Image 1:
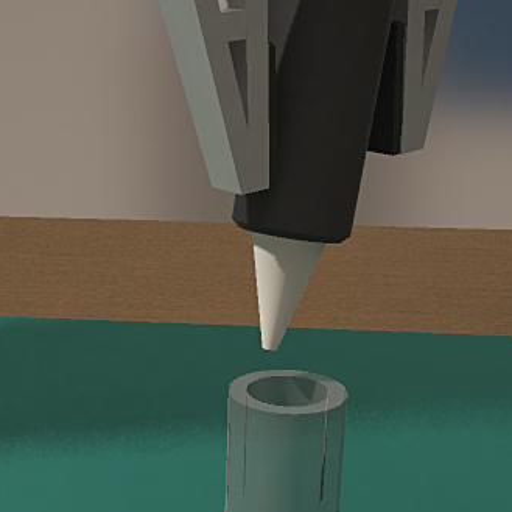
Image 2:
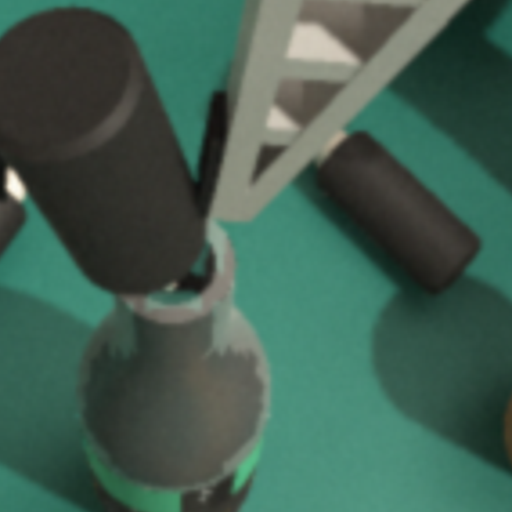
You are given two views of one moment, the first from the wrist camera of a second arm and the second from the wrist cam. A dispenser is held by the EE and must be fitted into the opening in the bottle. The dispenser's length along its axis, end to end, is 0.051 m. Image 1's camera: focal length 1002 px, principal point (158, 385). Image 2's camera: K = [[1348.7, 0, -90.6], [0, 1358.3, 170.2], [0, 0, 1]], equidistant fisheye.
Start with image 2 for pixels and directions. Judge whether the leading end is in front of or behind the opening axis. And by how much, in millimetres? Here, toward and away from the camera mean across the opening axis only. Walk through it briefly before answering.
Image 2: leading end at (167, 283), opening at (172, 263)
Image 1: leading end at (269, 348), opening at (287, 390)
Let g be the gap along the axis, d the offset away from image 2's camera, and s the offset to the right in image 2
s ≈ -0.8 mm
In image 2 it looks -2.4 mm out along the axis: 0.39 g + 0.92 d + 0.01 s = -2.4
In image 1 it looks 5.6 mm out along the axis: 0.93 g - 0.26 d - 0.27 s = 5.6
Solving: g = 4.5 mm, d = -4.5 mm
Answer: 4.5 mm in front
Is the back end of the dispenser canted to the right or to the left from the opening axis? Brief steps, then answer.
Leading end at (167, 283)
50 mm back along its center line: (57, 82)
If it were straight, that would be at (160, 71)
The difference has a component of 103.9 px to the left
At about 11.13 px/mm, that's 103.9 / 11.13 = 9.3 mm
Its back end leans asin(9.3 / 50) = 11° that way, so its leading end points to the right
Answer: Left
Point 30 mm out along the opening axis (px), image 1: (298, 165)
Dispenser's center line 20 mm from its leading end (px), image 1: (295, 201)
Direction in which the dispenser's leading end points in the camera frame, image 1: [-0.14, 0.96, 0.25]
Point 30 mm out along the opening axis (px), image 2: (171, 153)
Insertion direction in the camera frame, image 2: [0.18, 0.45, 0.88]
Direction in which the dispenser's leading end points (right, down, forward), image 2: [0.36, 0.43, 0.83]
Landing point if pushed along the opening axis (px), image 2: (167, 297)
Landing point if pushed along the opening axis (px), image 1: (268, 379)
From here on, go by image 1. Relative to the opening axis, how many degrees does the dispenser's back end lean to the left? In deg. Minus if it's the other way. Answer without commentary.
-7
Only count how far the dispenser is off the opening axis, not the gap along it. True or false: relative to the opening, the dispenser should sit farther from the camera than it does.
False
